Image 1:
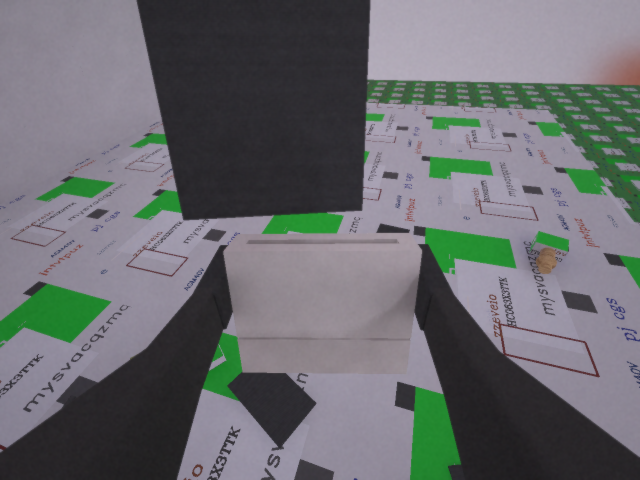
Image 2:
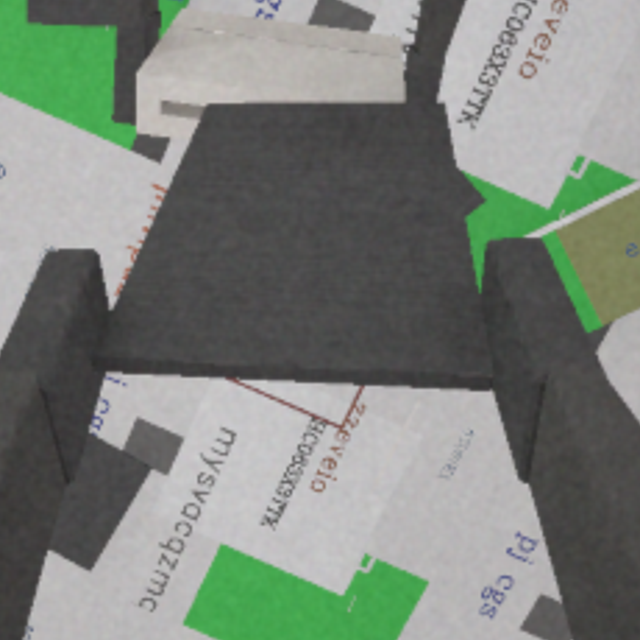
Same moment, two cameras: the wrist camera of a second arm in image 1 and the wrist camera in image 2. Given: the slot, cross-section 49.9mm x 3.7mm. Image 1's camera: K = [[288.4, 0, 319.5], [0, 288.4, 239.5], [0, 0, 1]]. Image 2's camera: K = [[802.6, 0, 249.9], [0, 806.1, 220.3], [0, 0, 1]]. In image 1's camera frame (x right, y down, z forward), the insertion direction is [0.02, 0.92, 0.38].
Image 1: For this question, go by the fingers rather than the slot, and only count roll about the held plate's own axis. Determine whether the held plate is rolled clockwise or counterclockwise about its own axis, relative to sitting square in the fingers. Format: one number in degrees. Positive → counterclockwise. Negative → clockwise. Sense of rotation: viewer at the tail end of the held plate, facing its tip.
-0.1
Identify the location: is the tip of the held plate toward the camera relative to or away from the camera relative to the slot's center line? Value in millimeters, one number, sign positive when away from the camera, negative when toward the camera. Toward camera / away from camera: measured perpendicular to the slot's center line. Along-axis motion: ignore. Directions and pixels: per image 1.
-9.6
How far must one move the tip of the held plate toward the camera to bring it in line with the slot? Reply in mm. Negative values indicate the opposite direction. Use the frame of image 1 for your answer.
-9.6
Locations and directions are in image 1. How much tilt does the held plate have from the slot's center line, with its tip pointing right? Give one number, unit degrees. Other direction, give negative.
0.0
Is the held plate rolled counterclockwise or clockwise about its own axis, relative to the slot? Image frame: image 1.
Counterclockwise
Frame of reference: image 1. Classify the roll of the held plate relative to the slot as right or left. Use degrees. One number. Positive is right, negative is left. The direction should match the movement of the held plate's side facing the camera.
8.7
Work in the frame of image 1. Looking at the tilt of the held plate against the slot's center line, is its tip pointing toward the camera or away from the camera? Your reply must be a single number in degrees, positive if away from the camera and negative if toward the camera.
0.2
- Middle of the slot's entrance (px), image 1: (322, 241)
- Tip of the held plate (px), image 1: (275, 214)
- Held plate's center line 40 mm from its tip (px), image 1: (262, 45)
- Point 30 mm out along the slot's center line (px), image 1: (320, 146)
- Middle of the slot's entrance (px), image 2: (266, 122)
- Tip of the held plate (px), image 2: (323, 108)
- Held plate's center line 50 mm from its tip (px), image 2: (305, 236)
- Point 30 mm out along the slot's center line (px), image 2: (248, 185)
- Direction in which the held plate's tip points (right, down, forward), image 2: [0.14, -0.51, 0.85]
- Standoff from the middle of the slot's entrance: 13.0 mm
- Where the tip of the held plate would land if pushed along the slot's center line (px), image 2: (327, 84)
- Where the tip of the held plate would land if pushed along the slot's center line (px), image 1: (279, 256)
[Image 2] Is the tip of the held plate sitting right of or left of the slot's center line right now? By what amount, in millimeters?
Right, 11.5 mm
